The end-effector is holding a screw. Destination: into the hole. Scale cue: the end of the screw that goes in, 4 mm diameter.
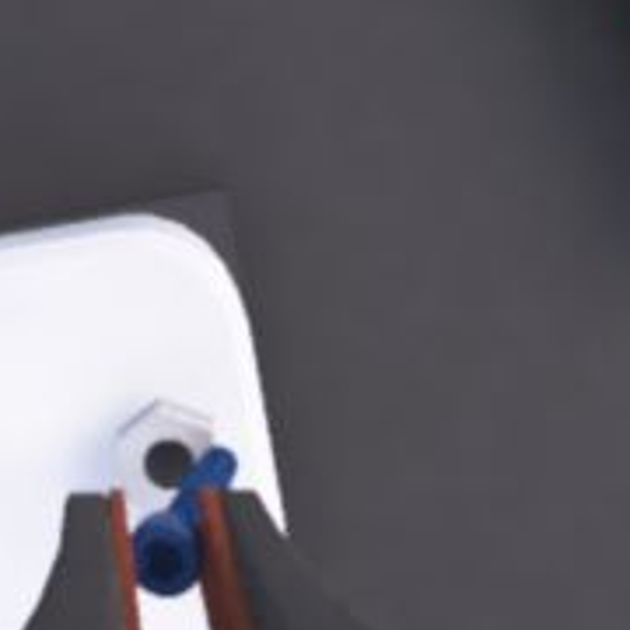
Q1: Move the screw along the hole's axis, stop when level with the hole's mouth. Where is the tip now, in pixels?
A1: (219, 459)
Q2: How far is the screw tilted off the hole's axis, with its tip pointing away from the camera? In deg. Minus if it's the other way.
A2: 3
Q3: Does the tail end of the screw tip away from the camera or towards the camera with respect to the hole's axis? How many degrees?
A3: 3 degrees towards
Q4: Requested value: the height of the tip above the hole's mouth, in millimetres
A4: 1.6
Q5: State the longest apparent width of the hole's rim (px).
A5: 53
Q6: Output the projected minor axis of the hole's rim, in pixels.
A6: 51
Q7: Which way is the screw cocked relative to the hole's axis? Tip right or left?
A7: right
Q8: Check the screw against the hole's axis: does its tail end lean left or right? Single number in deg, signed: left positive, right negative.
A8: 11
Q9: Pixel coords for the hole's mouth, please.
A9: (169, 464)
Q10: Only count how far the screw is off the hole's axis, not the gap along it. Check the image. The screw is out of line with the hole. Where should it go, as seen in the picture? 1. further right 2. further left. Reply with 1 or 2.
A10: 2
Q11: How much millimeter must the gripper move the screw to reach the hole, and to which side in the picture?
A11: 5.2 mm to the left
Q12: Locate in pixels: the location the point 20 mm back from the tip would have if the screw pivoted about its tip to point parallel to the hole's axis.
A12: (232, 527)
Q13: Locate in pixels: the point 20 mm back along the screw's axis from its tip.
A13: (186, 519)
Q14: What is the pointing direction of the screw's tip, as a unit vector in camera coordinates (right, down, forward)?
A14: [0.29, -0.01, 0.96]
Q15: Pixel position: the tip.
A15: (220, 463)
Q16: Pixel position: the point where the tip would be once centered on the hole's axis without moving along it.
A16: (169, 468)
